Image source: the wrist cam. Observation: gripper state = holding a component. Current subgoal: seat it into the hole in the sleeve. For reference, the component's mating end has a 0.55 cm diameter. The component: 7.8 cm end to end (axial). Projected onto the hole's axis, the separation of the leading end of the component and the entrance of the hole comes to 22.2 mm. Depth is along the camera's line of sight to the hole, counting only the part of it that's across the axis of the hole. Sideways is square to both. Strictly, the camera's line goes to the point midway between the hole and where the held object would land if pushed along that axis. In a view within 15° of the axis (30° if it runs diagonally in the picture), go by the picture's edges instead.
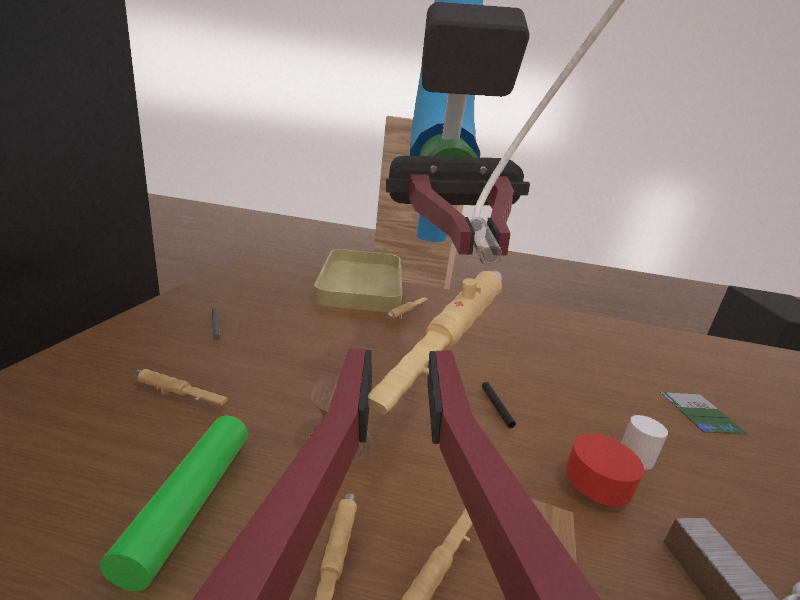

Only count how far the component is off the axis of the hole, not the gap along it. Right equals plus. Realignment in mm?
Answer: 2.0 mm
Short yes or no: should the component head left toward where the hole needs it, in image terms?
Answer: No
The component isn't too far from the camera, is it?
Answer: No, it isn't.
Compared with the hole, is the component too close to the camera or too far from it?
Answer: Too close
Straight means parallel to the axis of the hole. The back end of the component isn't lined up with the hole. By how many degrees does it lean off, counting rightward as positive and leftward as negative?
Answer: -31°
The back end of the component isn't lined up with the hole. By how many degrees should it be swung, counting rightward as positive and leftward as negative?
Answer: +31°
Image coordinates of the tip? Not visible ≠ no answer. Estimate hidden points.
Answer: x=495, y=276
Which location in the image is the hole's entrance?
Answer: x=491, y=255
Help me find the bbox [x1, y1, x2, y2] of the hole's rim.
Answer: [483, 249, 498, 262]
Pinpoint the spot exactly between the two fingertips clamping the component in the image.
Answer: x=400, y=365
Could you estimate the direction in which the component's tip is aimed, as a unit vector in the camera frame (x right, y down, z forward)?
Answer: [0.55, -0.46, 0.70]
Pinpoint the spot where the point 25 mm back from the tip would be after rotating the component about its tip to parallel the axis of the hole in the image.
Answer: x=510, y=309
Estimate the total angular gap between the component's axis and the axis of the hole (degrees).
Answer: 33
